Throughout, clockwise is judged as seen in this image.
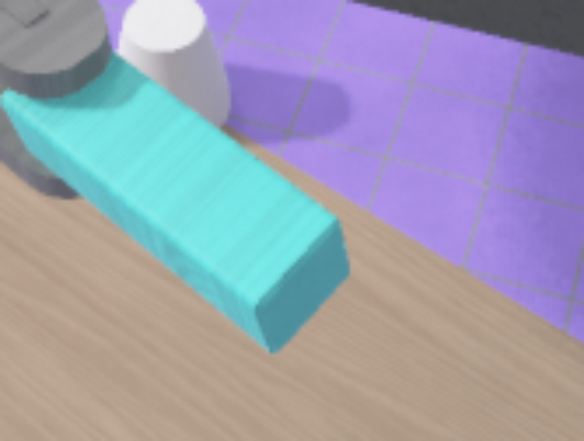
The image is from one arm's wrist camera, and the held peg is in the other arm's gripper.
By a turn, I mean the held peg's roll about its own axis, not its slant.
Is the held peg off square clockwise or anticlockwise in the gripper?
anticlockwise
